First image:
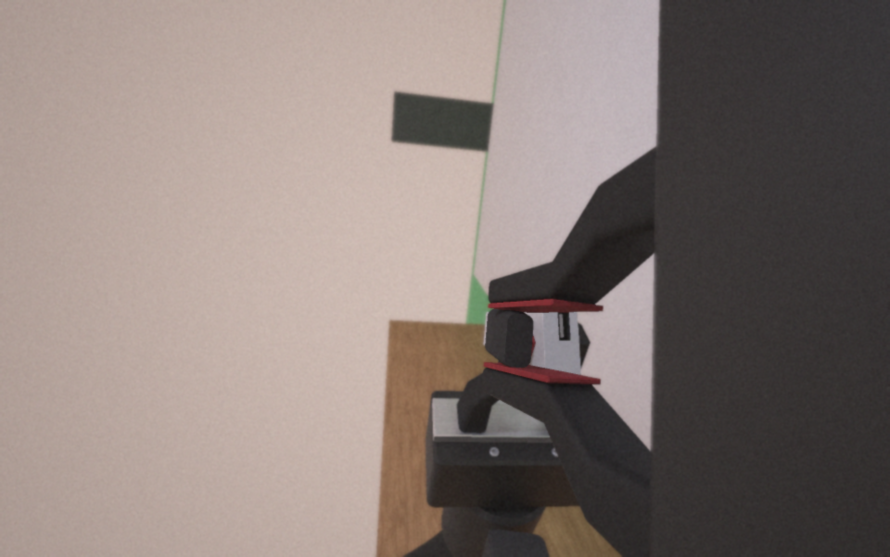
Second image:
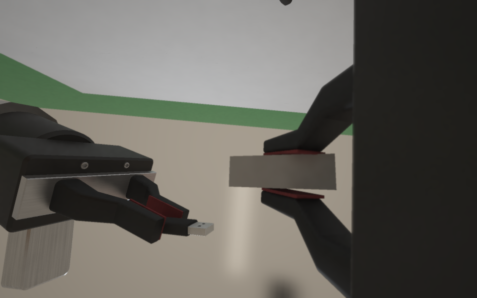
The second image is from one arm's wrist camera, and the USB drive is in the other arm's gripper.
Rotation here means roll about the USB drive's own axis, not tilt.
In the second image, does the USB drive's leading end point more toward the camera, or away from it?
Toward
